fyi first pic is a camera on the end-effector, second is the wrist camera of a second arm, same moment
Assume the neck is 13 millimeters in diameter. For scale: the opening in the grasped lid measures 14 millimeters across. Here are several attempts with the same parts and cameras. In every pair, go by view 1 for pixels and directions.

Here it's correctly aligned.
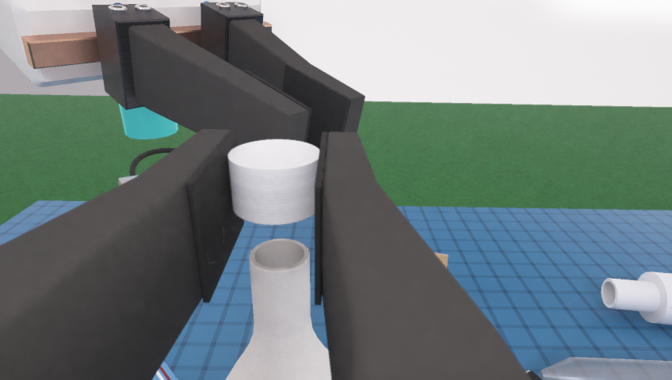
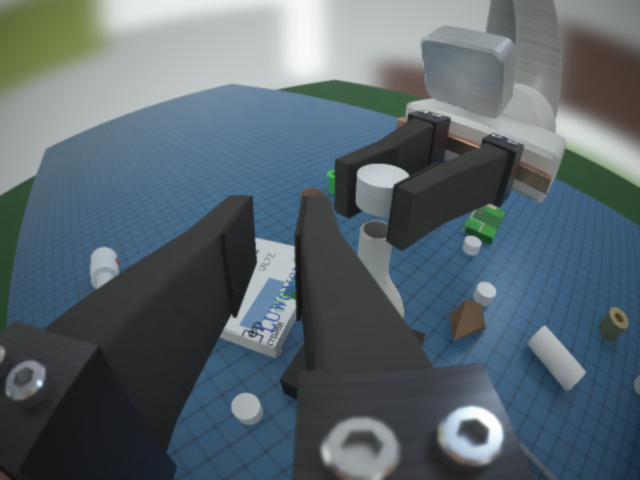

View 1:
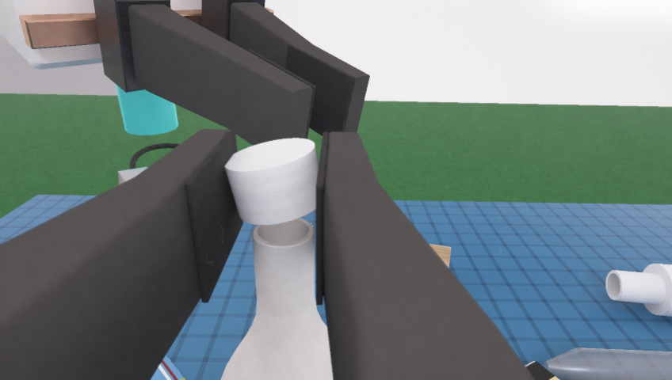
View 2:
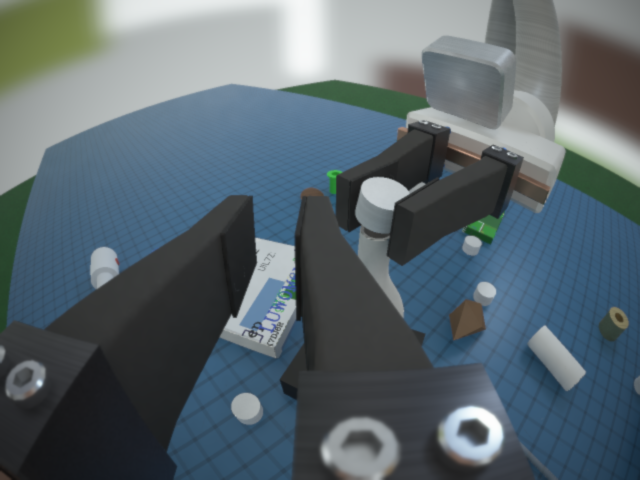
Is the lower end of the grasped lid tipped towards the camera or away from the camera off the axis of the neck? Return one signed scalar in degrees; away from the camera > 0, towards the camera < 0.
-2
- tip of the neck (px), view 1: x=283, y=230

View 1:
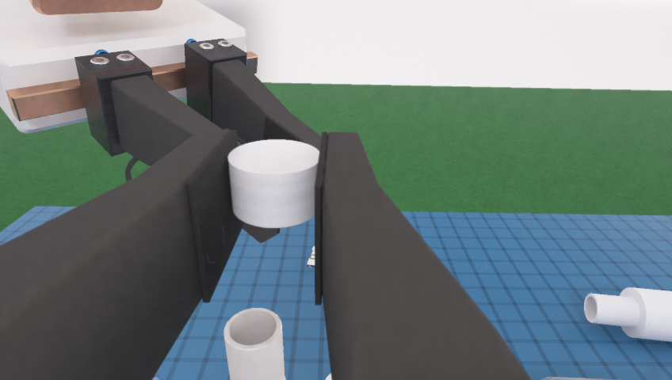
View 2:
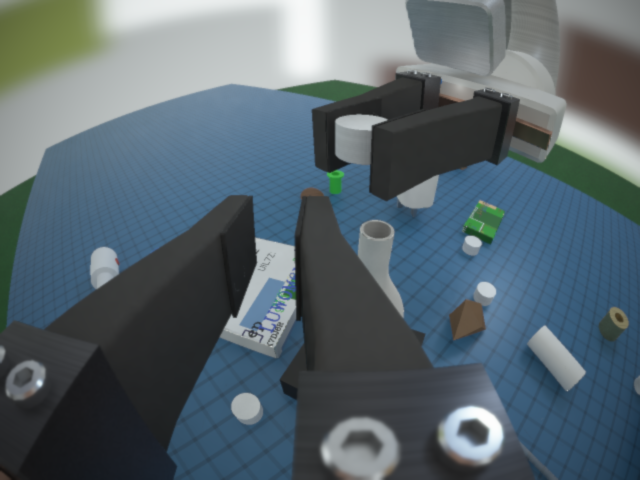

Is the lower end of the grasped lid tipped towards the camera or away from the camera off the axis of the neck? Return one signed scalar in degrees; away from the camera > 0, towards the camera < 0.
0
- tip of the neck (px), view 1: x=253, y=327

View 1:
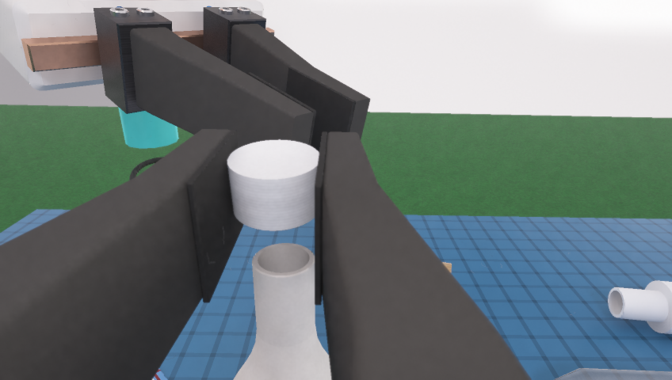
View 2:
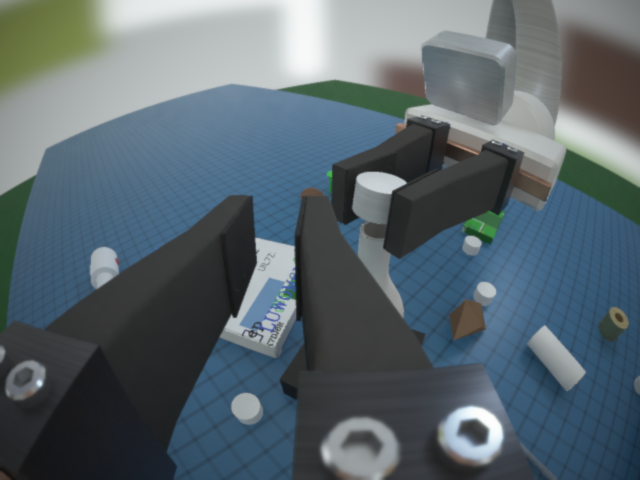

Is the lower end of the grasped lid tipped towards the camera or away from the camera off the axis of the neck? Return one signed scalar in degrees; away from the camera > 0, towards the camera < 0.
7
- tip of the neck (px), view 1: x=283, y=258

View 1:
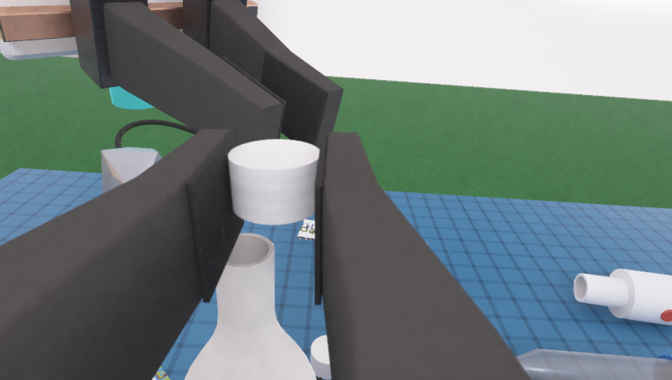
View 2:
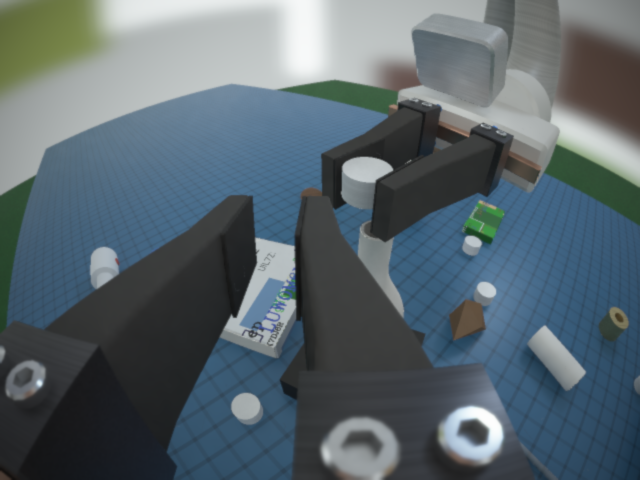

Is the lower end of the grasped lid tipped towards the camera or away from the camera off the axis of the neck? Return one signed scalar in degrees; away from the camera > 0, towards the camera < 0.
-4
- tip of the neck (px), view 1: x=244, y=249

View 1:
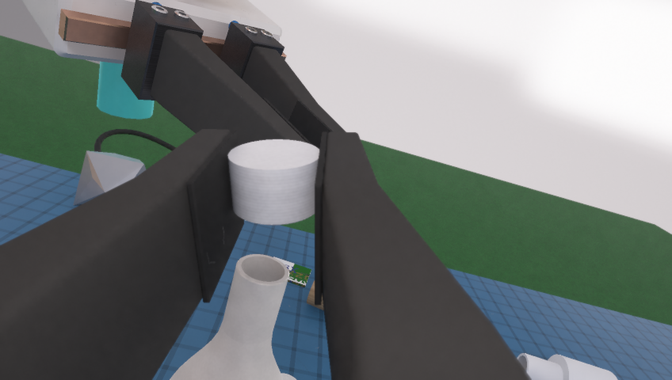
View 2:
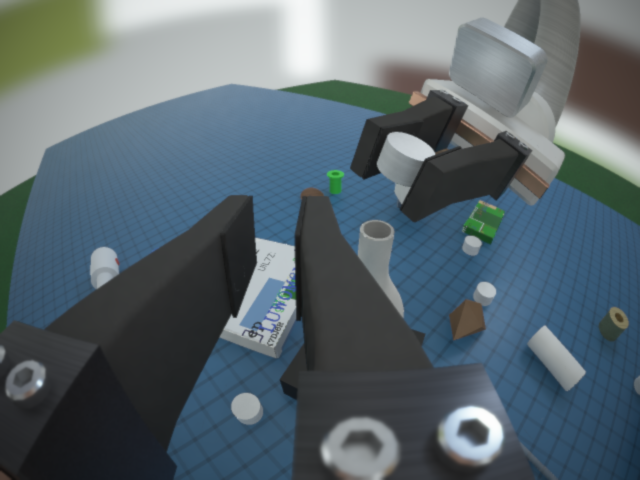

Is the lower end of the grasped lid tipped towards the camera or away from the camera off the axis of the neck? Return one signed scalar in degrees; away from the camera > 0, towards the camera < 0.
3
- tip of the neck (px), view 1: x=263, y=268
